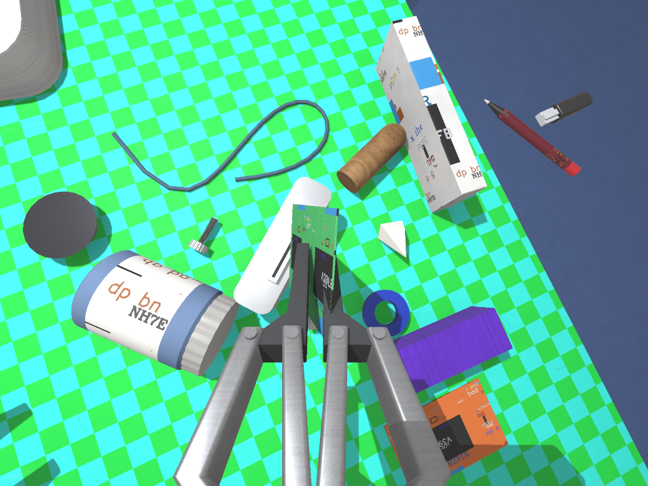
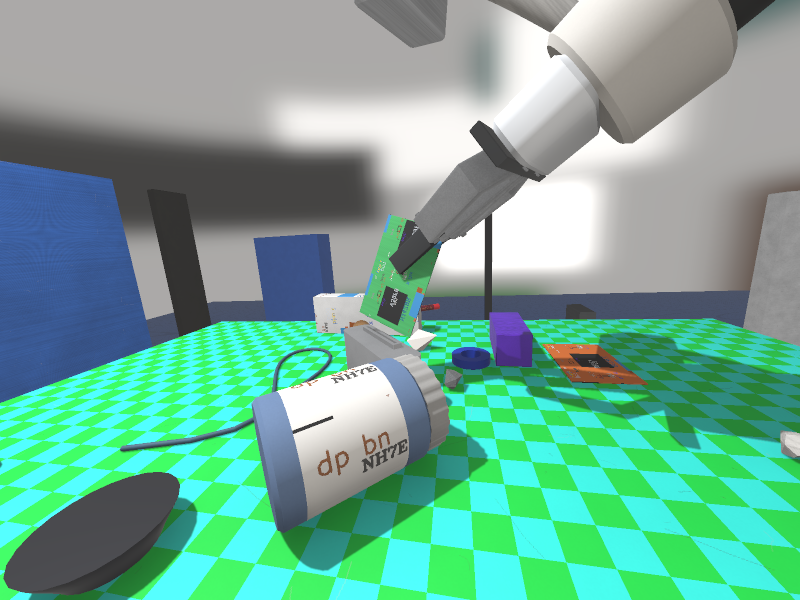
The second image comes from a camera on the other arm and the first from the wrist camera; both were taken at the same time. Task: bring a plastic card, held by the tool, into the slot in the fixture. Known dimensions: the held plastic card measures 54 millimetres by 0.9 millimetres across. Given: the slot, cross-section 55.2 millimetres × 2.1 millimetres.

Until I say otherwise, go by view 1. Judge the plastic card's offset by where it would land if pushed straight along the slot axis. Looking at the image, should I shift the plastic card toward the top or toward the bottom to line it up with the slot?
Shift it toward the top of the image.
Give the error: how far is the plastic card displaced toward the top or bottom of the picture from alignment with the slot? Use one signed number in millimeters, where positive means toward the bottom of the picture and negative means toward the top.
+4.5 mm
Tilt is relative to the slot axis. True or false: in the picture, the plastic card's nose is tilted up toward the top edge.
True
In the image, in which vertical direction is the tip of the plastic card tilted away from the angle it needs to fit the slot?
Up
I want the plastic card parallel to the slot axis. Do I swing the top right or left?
Left
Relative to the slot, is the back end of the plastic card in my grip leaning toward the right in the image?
Yes
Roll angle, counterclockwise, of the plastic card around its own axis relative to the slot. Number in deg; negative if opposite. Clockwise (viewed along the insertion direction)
27
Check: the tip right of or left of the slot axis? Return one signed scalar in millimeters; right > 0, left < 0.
-0.6
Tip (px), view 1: (291, 245)
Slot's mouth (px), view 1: (292, 241)
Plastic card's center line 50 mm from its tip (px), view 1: (310, 260)
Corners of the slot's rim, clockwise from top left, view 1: (309, 206), (312, 207), (274, 277), (271, 276)
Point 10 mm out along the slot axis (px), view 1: (292, 238)
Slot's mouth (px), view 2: (380, 333)
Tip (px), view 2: (383, 324)
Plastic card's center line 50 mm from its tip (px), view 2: (401, 266)
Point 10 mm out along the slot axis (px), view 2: (379, 322)
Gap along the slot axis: 9.1 mm
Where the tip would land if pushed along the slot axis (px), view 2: (384, 334)
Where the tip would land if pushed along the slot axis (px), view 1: (291, 247)
